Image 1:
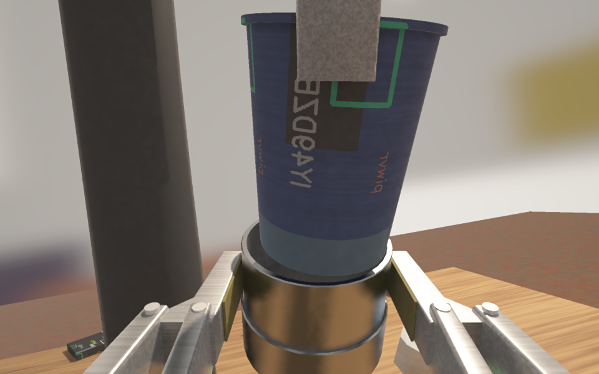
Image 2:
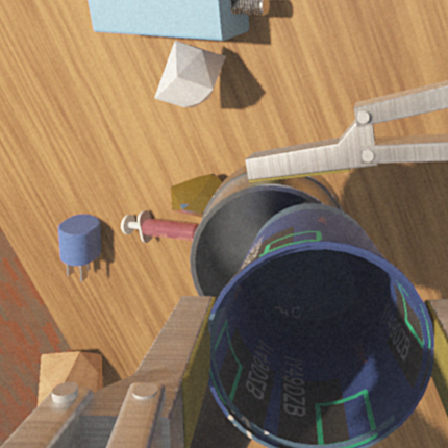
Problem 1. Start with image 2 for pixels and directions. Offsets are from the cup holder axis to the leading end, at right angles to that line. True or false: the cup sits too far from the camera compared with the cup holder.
False

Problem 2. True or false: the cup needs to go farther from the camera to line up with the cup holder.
True

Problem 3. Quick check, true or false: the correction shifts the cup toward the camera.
False

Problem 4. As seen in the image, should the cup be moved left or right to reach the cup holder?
Left

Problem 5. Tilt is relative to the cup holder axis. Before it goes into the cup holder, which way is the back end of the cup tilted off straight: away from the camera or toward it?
The back end is tilted 2° toward the camera.

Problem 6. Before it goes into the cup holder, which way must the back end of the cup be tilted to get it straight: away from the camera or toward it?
The back end must be tilted 2° away from the camera.
